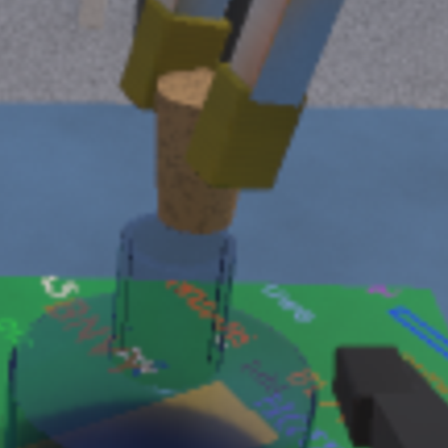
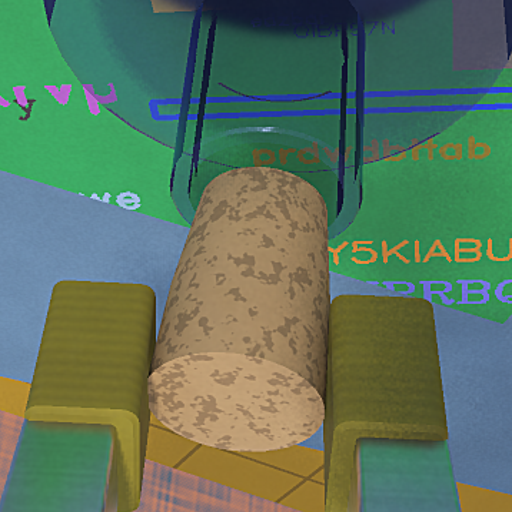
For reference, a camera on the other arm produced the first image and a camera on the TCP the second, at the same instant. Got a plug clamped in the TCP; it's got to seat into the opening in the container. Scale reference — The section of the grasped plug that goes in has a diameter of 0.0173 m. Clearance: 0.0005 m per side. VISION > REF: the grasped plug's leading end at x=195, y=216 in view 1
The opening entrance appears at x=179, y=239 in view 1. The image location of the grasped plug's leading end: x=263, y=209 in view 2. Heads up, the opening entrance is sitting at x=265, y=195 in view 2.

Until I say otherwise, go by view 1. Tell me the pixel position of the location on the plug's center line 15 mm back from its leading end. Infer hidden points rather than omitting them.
x=201, y=143
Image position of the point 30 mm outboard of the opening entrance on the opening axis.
x=195, y=96
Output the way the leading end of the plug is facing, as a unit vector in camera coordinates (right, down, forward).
[-0.05, 0.87, 0.50]
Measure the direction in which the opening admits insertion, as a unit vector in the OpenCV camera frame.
[-0.08, 0.84, 0.54]
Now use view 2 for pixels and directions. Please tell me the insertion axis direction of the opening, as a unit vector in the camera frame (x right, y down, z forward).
[0.06, -0.75, 0.66]
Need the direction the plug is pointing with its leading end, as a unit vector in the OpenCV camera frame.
[0.12, -0.75, 0.65]
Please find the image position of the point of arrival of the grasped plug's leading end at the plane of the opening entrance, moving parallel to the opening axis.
x=266, y=178
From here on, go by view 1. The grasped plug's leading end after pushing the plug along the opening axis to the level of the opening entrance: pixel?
x=192, y=237
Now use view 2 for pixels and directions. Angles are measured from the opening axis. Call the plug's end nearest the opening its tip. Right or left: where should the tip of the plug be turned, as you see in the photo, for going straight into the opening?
left
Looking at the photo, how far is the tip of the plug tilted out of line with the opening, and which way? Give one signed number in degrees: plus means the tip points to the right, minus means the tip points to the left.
3.1°
